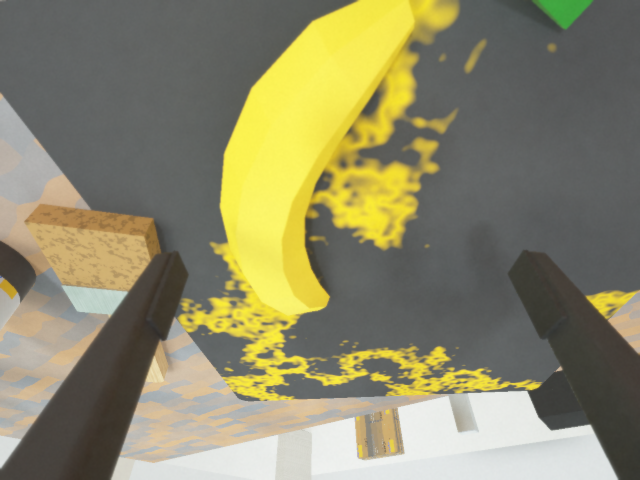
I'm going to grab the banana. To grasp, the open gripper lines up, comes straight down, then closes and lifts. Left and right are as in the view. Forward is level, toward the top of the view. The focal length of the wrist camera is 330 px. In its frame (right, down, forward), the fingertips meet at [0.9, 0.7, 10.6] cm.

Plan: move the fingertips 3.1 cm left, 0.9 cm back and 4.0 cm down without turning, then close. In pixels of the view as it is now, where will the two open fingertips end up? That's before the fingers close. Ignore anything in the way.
[143, 202] and [393, 202]

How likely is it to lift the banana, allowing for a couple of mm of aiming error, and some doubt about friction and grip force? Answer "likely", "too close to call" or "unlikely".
likely
